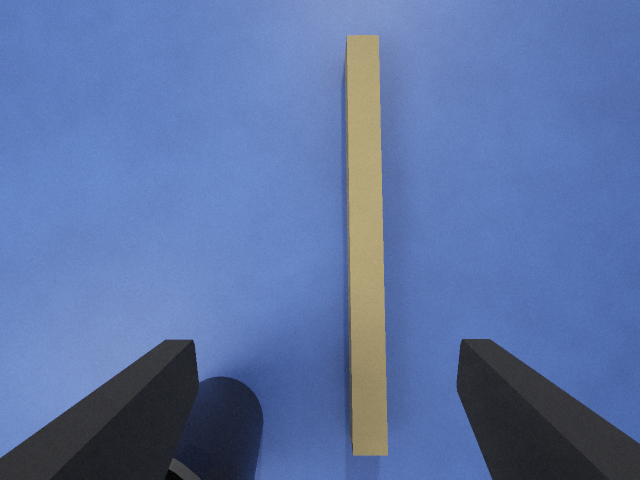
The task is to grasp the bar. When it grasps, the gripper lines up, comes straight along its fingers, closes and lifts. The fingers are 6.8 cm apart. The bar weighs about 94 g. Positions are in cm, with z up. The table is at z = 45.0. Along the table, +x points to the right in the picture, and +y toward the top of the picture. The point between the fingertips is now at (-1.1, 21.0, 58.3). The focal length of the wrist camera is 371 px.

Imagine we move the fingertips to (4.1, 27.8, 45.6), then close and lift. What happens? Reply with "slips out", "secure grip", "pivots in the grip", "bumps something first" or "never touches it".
bumps something first
